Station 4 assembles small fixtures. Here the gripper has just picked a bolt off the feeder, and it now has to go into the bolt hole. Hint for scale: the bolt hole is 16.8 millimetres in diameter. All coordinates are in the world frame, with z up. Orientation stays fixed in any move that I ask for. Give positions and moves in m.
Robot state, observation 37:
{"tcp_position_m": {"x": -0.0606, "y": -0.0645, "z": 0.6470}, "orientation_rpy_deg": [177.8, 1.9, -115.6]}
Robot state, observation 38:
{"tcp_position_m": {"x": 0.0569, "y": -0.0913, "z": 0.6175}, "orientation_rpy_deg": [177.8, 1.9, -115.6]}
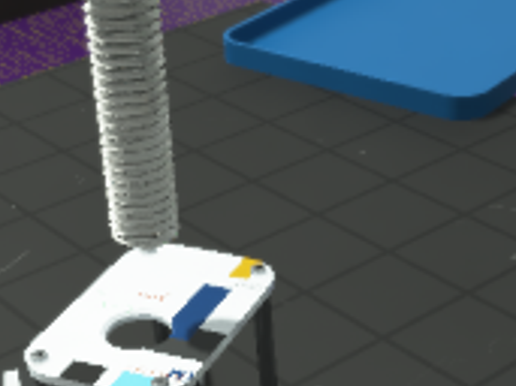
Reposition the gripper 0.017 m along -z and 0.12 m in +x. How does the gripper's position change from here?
{"x": 0.1200, "y": 0.0000, "z": -0.0170}

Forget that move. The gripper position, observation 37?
{"x": -0.0606, "y": -0.0645, "z": 0.6470}
